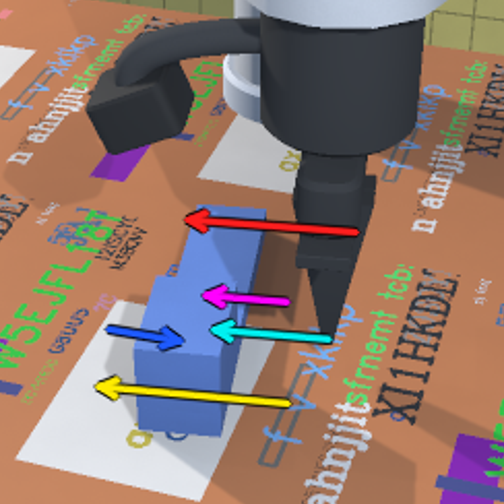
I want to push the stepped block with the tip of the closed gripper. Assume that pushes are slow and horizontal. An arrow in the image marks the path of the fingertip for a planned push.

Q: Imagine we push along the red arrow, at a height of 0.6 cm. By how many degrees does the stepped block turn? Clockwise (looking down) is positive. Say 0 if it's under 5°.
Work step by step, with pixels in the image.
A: The push goes from [355, 232] to [188, 219].
In the image, it goes mostly left.
The center of mass is at [199, 323]. Projected to the push's height, it's at [200, 341].
The push's line passes above the center of mass.
Pushing left, above the center of mass, turns it counterclockwise.
Answer: -20
